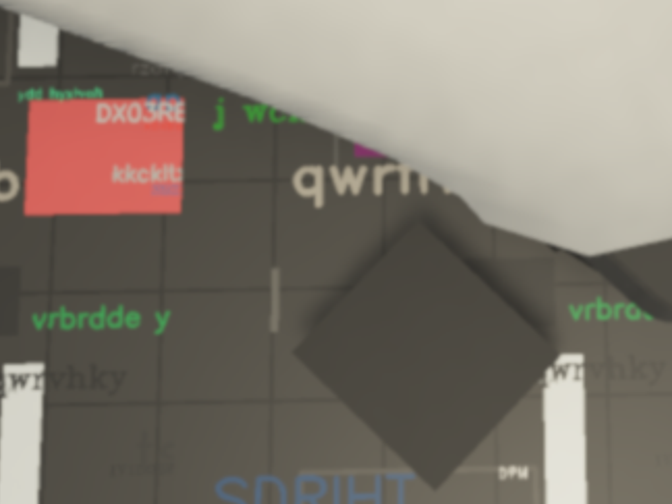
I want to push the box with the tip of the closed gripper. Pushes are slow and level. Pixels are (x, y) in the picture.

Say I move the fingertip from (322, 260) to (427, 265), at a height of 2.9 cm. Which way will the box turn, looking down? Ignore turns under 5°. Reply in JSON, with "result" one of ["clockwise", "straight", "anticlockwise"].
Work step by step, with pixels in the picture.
In the picture, it goes mostly right.
The center of mass is at (432, 355).
The push's line passes above the center of mass.
Pushing right, above the center of mass, turns it clockwise.
Answer: {"result": "clockwise"}
